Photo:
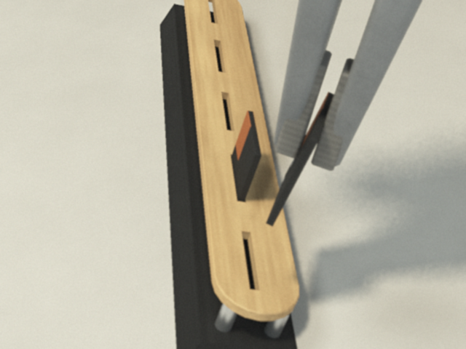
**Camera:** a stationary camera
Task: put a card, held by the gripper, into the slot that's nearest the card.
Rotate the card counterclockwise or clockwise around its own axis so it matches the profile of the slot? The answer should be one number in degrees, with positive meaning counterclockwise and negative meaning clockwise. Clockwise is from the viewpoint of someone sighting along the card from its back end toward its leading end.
21
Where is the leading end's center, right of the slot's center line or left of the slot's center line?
right
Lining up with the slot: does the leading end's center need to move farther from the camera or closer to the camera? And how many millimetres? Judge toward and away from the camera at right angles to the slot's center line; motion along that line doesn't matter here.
closer, 1.0 mm
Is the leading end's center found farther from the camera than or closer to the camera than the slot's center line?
farther
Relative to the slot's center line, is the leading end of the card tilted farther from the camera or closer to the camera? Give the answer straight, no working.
farther
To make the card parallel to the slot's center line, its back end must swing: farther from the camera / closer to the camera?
farther
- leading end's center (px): (279, 199)
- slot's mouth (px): (250, 259)
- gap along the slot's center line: 23.9 mm
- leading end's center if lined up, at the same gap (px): (274, 200)
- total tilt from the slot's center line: 5°
